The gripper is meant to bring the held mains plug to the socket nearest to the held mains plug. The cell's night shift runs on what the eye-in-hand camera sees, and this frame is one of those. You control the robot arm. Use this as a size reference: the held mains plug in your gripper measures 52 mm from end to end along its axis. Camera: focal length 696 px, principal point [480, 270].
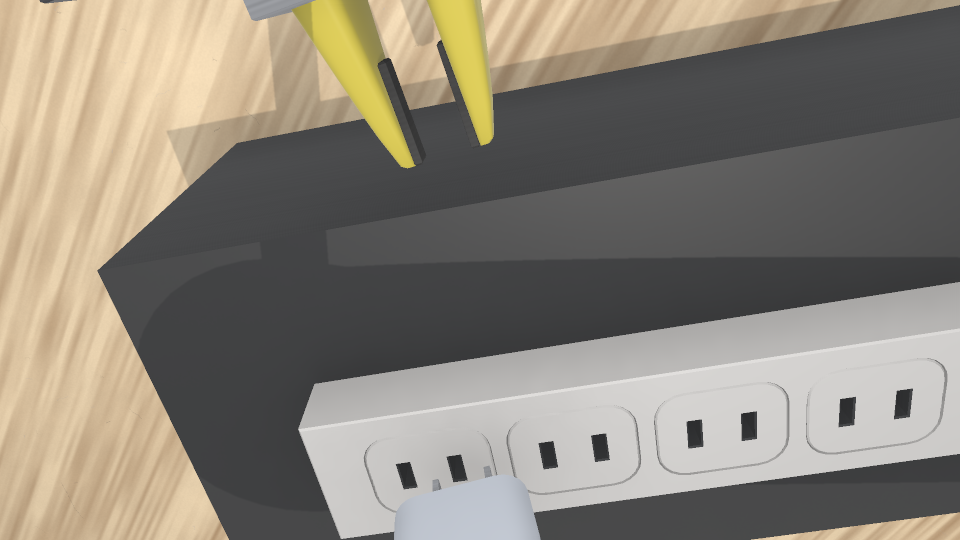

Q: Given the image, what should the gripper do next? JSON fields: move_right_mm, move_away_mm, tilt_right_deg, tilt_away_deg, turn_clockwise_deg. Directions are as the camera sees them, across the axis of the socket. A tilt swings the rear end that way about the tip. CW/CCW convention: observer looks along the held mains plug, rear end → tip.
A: {"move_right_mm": -8.0, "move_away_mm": 0.3, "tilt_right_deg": -4, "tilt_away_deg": 8, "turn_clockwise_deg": 3}
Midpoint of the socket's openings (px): [431, 472]
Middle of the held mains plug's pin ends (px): [464, 482]
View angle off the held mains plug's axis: 35.9°
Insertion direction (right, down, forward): [0.00, -0.45, 0.89]
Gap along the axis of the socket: 3.3 mm
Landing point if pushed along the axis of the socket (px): [464, 472]
